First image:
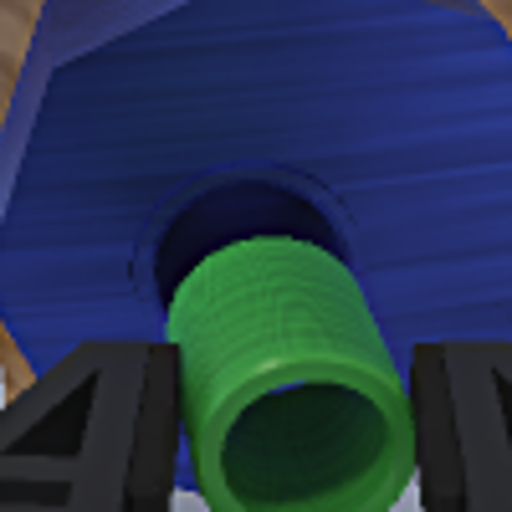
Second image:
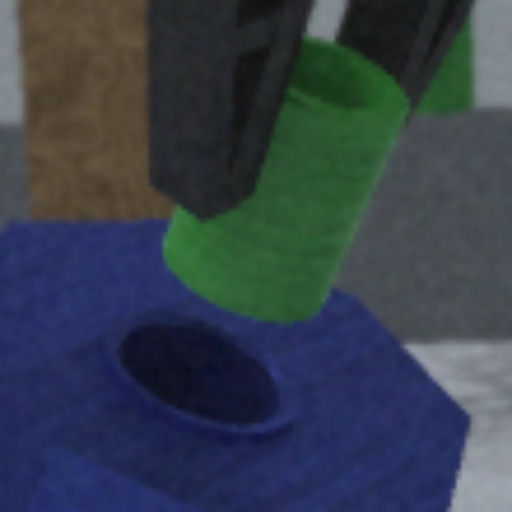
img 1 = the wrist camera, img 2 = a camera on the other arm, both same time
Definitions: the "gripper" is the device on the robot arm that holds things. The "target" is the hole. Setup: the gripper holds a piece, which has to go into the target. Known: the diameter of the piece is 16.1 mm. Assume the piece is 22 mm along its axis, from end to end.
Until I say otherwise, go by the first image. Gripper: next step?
It's lined up and straight, so slide it straight in.
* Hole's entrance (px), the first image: [250, 273]
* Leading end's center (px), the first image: [267, 327]
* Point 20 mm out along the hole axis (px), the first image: [282, 373]
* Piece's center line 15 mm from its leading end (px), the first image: [294, 411]
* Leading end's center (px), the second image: [243, 272]
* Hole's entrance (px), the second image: [202, 368]
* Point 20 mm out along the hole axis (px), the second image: [275, 194]
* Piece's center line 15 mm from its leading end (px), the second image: [299, 137]
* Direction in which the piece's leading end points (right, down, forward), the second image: [-0.28, 0.83, 0.48]
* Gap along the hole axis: 11.3 mm
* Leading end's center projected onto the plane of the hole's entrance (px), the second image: [202, 368]
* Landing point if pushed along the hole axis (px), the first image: [250, 273]
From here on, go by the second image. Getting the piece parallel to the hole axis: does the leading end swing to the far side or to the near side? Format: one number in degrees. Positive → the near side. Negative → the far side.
0
